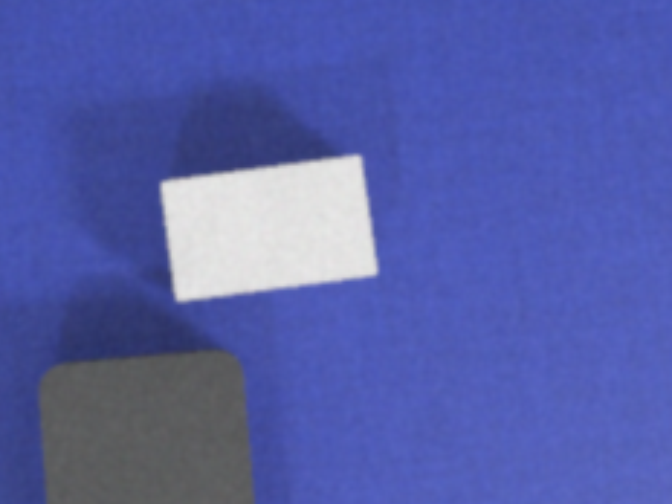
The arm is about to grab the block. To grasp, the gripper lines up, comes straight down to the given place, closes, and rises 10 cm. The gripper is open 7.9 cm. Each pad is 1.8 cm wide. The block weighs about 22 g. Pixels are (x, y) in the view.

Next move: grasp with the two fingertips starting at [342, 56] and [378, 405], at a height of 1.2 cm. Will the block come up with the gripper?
Yes.
